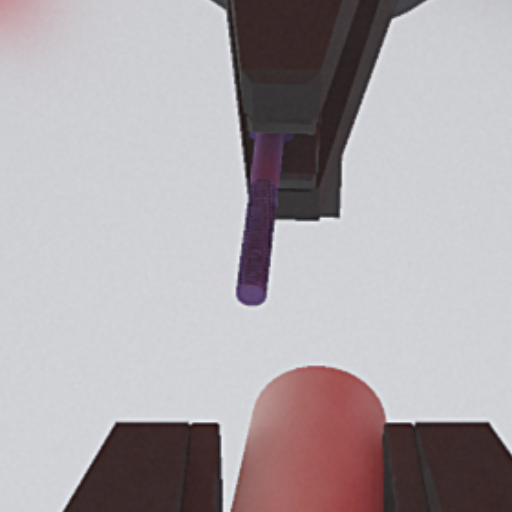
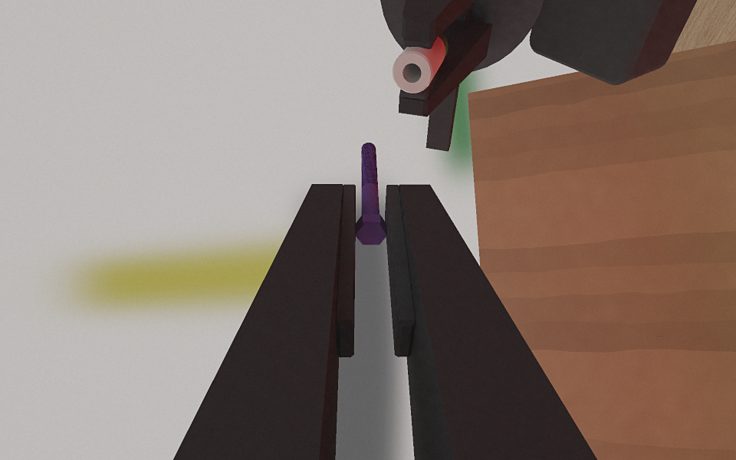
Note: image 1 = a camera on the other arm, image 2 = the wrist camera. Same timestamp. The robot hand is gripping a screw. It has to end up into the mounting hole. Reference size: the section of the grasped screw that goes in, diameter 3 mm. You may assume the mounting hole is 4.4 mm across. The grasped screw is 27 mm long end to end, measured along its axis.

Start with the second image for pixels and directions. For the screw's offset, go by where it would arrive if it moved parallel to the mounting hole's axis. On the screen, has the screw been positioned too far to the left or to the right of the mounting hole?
It has been positioned too far to the left.

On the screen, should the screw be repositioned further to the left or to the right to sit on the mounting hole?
It should be repositioned further to the right.

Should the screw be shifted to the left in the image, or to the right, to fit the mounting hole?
It should be shifted to the right.

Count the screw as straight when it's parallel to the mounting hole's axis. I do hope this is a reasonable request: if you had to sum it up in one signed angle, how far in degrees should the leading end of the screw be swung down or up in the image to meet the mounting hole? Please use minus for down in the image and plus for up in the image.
-2°

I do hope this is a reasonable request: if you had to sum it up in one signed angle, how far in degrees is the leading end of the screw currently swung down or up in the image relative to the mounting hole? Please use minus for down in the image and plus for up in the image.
+2°

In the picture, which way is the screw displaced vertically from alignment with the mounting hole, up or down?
Down

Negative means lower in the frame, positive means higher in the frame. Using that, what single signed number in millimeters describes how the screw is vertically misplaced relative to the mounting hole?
-8 mm

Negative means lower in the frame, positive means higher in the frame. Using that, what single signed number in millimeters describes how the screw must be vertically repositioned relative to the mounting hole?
+8 mm

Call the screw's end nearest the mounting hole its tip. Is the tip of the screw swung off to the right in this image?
No.
